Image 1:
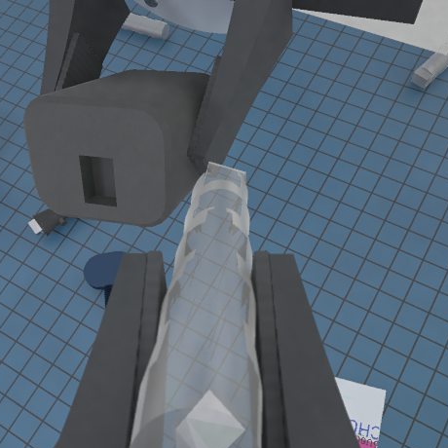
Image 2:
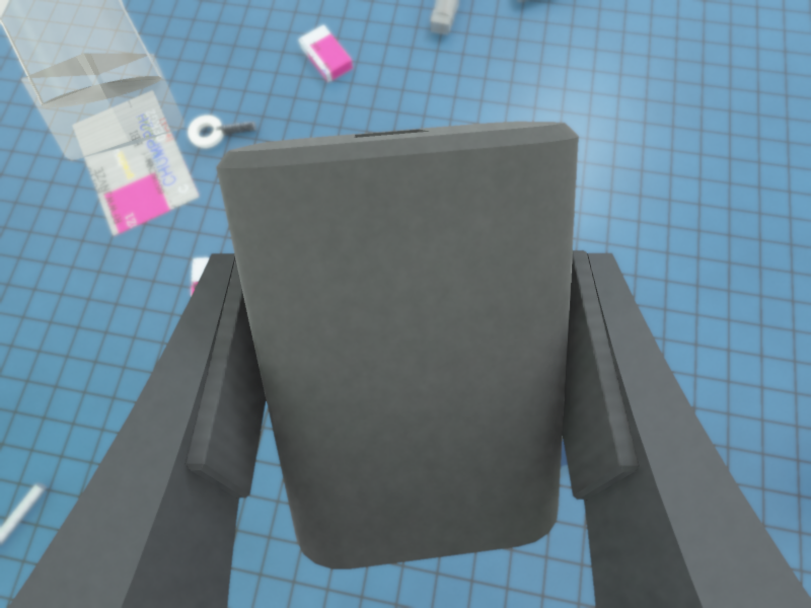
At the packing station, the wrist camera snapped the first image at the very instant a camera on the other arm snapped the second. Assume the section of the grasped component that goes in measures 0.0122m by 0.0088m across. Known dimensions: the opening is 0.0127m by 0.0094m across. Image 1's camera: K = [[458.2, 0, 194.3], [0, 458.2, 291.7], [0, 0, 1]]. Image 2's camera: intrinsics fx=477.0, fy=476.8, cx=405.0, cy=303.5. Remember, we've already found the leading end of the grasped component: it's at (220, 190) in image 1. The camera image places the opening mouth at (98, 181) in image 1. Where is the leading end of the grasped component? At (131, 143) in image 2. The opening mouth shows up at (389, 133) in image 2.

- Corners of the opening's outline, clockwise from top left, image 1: (78, 155), (112, 158), (117, 206), (84, 202)
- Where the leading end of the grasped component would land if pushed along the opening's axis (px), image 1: (221, 188)
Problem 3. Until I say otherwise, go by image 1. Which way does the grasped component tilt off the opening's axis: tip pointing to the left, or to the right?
Left
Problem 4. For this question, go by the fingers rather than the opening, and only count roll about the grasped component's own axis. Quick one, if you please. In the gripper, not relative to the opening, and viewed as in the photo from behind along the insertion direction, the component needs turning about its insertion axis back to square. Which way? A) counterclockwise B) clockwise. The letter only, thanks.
A
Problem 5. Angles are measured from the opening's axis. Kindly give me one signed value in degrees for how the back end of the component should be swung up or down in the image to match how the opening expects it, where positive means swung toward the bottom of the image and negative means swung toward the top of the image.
+2°
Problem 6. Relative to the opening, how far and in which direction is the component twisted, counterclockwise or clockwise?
It's twisted 14° clockwise.
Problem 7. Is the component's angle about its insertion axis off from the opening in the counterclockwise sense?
No.
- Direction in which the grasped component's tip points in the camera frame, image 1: [0.08, -0.50, 0.86]
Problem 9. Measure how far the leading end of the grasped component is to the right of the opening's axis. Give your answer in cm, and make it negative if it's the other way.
3.26
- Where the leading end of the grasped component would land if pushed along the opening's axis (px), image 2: (135, 154)
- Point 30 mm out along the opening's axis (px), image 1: (31, 227)
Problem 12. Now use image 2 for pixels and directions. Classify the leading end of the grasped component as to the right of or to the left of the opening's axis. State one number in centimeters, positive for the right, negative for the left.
-3.23
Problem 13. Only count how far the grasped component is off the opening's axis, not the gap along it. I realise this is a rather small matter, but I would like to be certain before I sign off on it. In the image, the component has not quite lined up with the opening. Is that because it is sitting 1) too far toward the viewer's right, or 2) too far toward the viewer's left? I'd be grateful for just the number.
2
